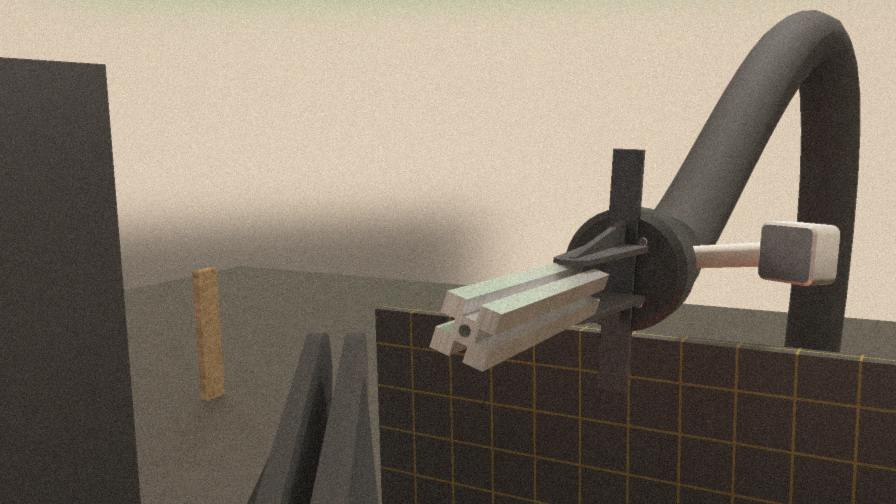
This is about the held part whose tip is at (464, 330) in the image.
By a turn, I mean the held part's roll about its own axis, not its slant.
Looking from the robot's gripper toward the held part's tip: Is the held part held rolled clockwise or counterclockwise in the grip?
Counterclockwise
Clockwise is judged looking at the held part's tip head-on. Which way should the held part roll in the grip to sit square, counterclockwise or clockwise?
Counterclockwise
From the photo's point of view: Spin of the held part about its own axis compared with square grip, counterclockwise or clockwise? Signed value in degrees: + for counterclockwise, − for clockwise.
-16
